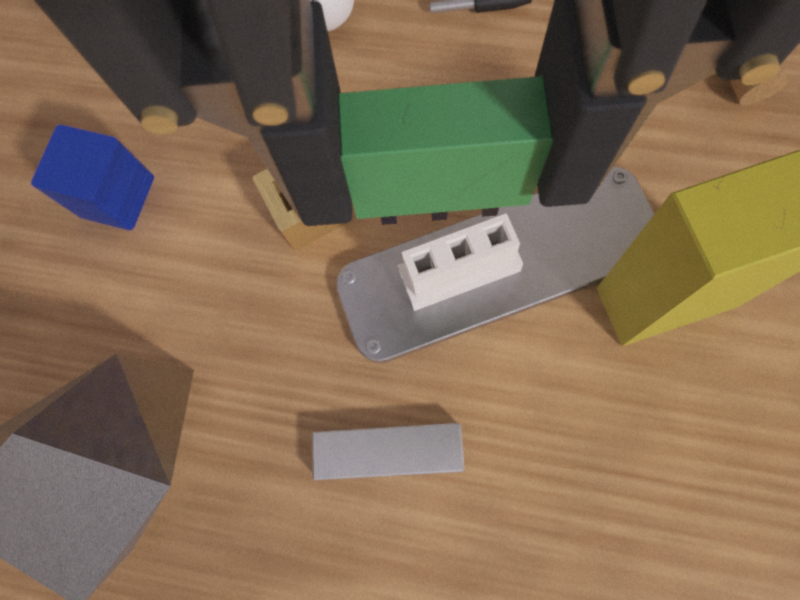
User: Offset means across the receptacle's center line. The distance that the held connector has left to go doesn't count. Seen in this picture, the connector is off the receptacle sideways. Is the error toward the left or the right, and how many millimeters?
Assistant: Toward the left, 5.7 mm
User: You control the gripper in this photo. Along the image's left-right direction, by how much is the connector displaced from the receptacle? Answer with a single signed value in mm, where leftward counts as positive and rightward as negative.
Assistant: +5.7 mm
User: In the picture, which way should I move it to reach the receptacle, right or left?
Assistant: right
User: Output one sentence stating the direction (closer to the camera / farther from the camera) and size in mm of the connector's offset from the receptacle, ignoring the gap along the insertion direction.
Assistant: The connector is 6.1 mm closer to the camera.
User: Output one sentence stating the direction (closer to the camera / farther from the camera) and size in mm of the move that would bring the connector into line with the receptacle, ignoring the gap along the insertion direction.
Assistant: Move it 6.1 mm farther from the camera.
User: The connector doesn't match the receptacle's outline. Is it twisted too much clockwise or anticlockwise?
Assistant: clockwise
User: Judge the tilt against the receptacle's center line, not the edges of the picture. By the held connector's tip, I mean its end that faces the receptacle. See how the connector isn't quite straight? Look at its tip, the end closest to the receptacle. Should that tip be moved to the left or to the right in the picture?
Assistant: Right
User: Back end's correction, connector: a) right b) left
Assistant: b
